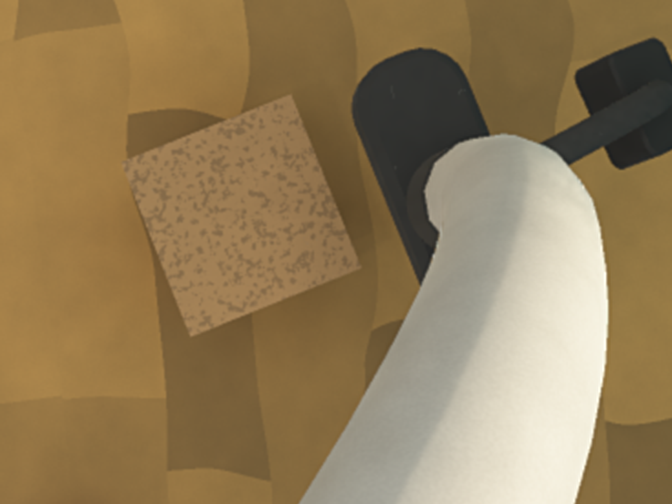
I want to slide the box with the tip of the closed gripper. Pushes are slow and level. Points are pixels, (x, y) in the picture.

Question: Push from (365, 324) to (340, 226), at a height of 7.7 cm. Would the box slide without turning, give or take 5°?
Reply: No
